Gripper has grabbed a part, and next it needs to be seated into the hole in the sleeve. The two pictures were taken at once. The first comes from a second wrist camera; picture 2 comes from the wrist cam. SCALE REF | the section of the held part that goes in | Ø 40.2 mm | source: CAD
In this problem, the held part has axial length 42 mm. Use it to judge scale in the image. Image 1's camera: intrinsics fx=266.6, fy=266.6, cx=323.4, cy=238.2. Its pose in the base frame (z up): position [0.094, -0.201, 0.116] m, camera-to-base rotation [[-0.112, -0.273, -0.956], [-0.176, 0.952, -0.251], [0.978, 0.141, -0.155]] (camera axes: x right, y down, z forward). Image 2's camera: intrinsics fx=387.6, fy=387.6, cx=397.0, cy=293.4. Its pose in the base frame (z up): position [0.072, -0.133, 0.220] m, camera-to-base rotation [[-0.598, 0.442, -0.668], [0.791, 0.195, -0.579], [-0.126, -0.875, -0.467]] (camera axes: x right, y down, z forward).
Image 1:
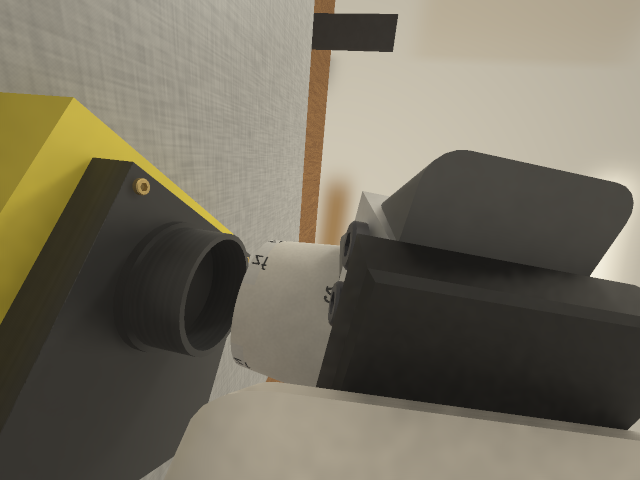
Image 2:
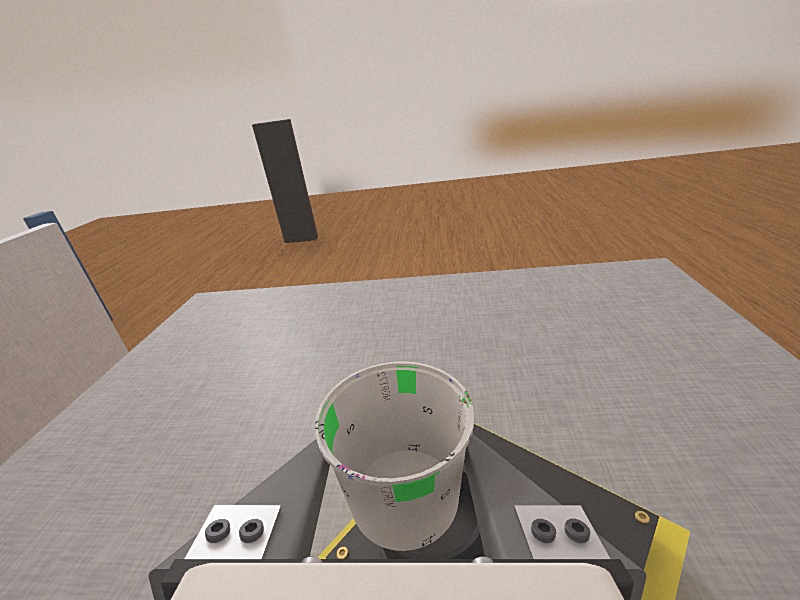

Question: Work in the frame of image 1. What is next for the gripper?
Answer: Move the part 13.3 mm further from the camera. Then push it straight in.
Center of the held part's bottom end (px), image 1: [261, 299]
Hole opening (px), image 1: [221, 293]
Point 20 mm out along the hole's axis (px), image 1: [269, 302]
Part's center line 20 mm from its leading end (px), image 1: [320, 312]
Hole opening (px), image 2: [429, 502]
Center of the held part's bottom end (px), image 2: [404, 494]
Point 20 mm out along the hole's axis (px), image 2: [425, 470]
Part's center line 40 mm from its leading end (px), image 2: [394, 416]
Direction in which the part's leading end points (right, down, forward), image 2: [0.09, 0.88, 0.47]
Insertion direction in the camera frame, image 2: [0.13, 0.88, 0.47]
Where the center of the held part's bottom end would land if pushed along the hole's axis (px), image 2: [410, 528]
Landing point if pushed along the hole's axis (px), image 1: [203, 288]
